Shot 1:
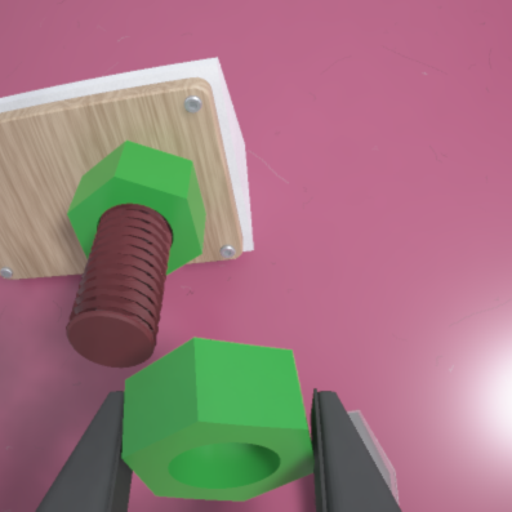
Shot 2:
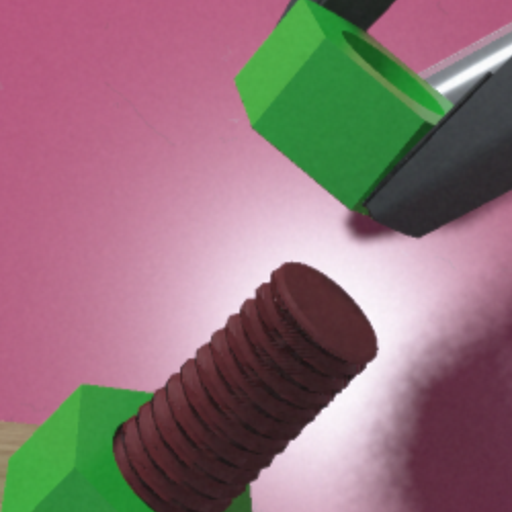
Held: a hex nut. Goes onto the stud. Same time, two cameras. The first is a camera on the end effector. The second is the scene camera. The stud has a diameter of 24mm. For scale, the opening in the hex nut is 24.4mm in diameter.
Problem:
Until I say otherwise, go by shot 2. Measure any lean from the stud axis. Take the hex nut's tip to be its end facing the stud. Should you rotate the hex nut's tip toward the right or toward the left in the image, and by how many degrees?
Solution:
Toward the left, 4°
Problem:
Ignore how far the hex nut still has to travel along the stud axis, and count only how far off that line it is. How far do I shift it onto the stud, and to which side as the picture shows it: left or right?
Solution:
19.9 mm to the right
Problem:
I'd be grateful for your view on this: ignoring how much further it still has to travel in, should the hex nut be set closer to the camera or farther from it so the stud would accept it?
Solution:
closer
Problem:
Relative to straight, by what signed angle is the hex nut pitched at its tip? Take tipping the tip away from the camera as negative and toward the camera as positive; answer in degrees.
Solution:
+4°
